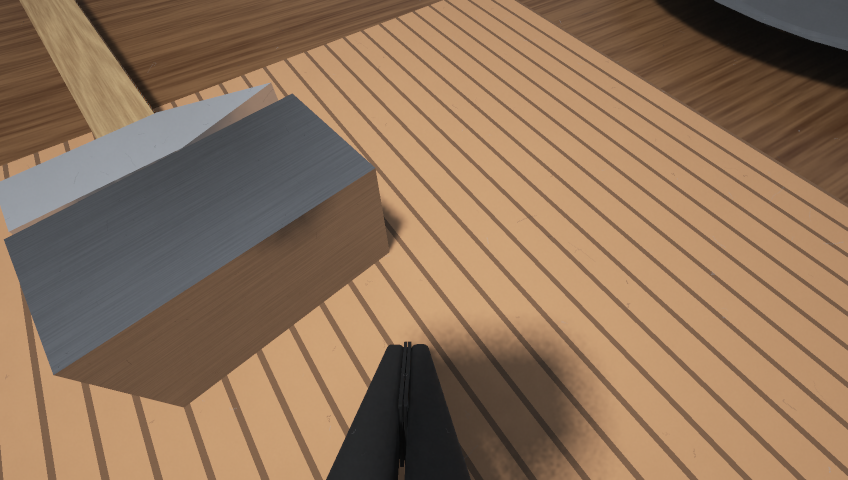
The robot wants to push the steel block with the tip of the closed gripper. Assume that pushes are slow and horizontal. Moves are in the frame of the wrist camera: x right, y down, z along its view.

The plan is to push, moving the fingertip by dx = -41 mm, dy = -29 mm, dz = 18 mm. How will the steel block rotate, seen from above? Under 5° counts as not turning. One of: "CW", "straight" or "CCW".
CCW

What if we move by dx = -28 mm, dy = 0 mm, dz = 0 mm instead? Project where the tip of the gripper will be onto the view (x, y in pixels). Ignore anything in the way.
(317, 366)

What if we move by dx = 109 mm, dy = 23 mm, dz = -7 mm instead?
(781, 455)

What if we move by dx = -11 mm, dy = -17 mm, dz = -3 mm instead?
(370, 312)
